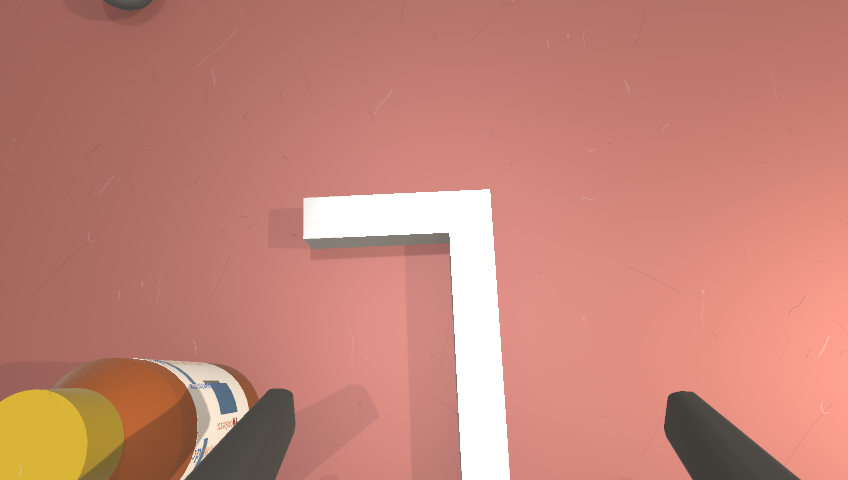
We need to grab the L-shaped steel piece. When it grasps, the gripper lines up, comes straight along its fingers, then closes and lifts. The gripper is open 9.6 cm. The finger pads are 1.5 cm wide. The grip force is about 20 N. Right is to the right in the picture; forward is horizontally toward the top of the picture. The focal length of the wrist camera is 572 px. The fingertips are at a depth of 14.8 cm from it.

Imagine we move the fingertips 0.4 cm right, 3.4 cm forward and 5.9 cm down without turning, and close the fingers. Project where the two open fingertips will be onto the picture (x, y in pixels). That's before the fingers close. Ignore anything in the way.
(349, 305) and (606, 306)

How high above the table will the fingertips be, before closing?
2.8 cm

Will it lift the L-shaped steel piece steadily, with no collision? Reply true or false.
false

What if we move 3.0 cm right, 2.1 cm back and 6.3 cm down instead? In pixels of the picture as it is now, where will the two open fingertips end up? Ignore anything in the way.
(417, 461) and (687, 463)

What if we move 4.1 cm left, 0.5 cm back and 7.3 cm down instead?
(234, 413) and (484, 415)
